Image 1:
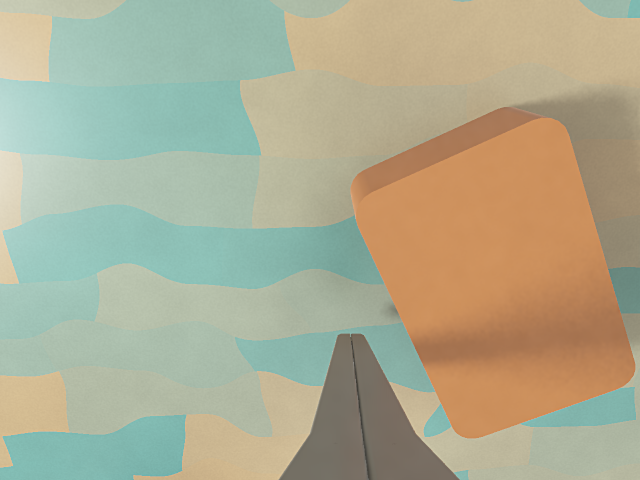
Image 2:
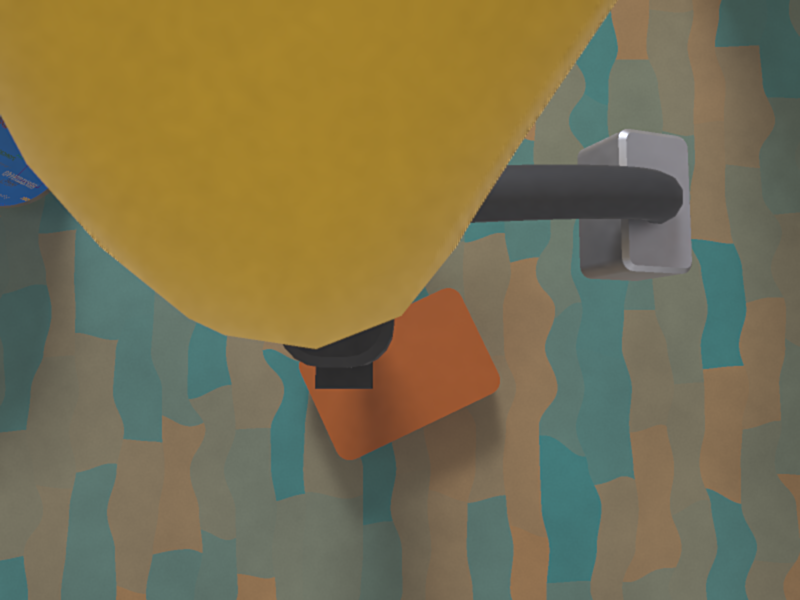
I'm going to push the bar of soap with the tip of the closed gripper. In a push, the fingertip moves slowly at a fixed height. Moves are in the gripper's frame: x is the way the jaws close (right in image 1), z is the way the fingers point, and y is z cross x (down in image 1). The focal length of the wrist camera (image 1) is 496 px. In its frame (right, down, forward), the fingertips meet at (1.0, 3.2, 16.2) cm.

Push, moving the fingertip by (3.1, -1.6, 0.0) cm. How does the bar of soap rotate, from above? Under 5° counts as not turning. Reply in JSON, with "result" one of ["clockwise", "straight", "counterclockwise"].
{"result": "straight"}

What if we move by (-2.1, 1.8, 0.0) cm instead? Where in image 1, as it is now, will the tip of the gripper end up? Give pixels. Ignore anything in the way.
(288, 382)

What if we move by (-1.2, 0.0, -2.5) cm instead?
(311, 386)

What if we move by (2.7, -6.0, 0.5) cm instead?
(446, 151)
